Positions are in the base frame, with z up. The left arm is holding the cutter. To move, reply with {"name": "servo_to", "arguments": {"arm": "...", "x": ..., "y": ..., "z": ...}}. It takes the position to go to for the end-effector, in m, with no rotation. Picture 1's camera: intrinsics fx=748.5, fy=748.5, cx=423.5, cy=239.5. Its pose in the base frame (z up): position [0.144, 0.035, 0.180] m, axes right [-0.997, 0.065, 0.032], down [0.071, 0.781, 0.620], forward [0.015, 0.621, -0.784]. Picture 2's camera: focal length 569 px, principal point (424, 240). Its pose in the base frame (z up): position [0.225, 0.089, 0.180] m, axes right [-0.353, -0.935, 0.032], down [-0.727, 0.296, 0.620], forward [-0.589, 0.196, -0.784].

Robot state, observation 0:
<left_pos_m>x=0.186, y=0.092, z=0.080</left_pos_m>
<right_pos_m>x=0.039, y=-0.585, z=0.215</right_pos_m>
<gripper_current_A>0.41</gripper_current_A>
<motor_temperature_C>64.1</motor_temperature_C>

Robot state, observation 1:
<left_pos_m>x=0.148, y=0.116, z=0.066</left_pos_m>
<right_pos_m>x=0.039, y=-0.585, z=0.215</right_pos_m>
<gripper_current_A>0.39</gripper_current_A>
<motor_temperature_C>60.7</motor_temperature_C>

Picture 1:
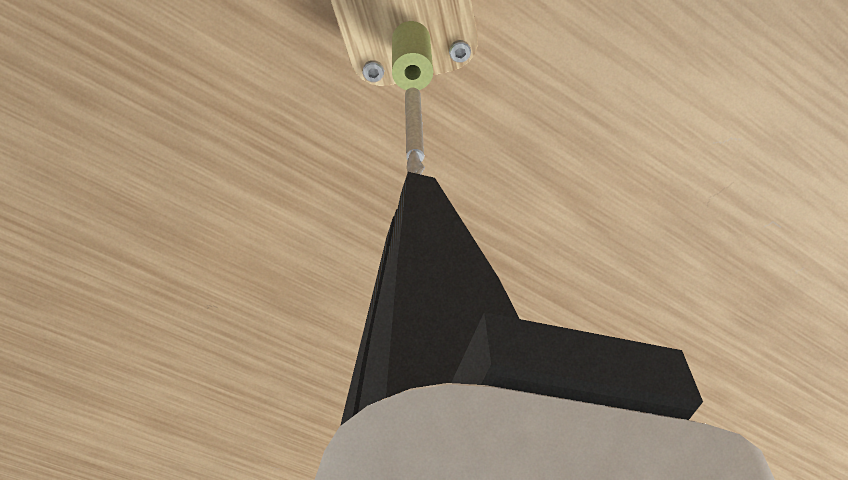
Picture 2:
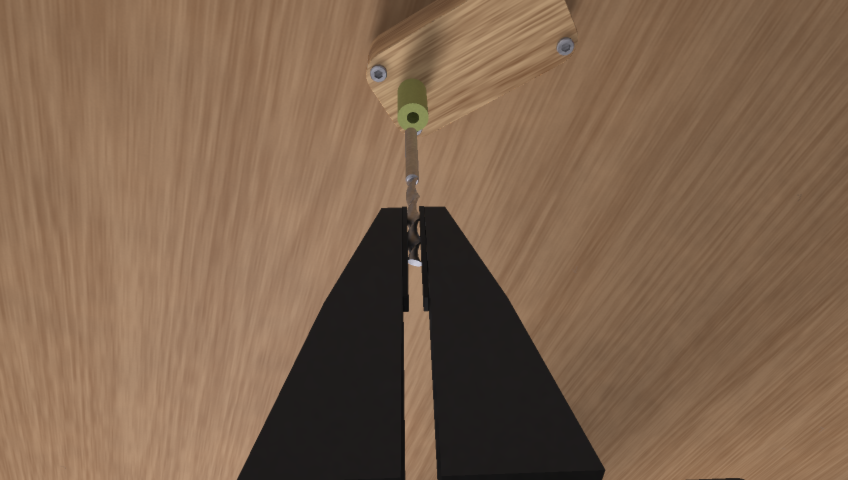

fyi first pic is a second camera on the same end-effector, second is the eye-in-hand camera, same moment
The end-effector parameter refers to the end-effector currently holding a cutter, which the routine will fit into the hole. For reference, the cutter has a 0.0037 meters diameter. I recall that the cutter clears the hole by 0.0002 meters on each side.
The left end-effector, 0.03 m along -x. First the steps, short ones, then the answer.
Now at x=0.148, y=0.116, z=0.066
Move by x=-0.030, y=0.000, z=0.000
x: 0.148 - 0.030 = 0.118
y: 0.116 + 0.000 = 0.116
z: 0.066 + 0.000 = 0.066
Final answer: {"name": "servo_to", "arguments": {"arm": "left", "x": 0.118, "y": 0.116, "z": 0.066}}

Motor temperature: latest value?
60.7 C

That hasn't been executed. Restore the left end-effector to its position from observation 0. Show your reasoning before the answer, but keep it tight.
Now at x=0.148, y=0.116, z=0.066
Move by x=0.038, y=-0.024, z=0.014
x: 0.148 + 0.038 = 0.186
y: 0.116 - 0.024 = 0.092
z: 0.066 + 0.014 = 0.080
Final answer: {"name": "servo_to", "arguments": {"arm": "left", "x": 0.186, "y": 0.092, "z": 0.080}}
